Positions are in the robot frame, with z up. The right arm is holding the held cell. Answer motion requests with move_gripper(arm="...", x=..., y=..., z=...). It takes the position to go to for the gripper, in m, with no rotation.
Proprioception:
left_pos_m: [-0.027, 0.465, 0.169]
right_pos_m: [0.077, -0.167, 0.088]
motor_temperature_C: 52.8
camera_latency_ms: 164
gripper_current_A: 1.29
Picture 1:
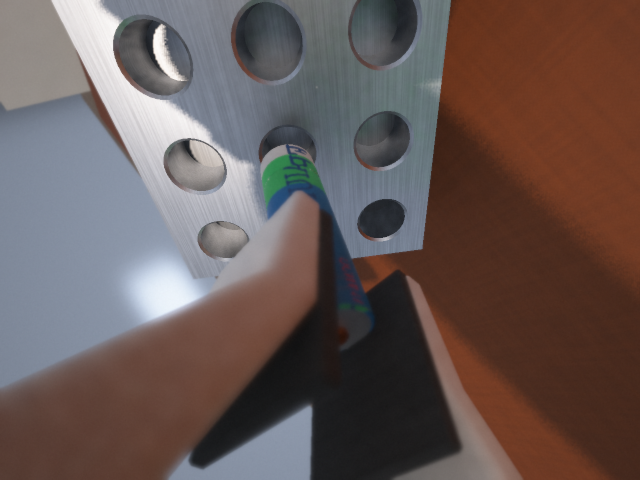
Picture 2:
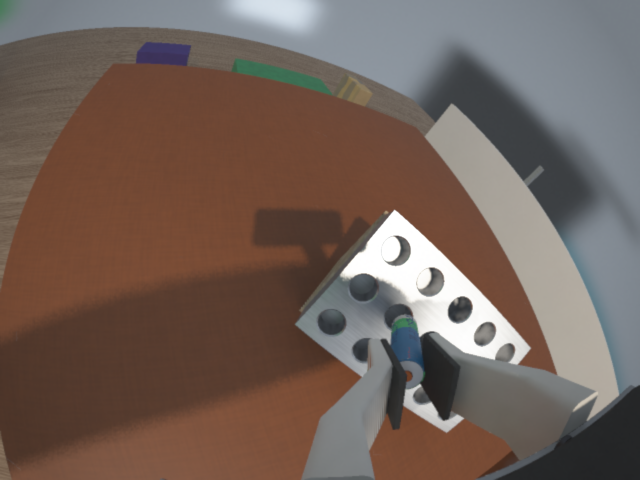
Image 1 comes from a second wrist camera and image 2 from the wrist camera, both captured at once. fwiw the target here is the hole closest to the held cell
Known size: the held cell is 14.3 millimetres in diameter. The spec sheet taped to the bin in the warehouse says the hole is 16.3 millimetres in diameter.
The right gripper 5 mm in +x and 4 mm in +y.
move_gripper(arm="right", x=0.082, y=-0.163, z=0.088)
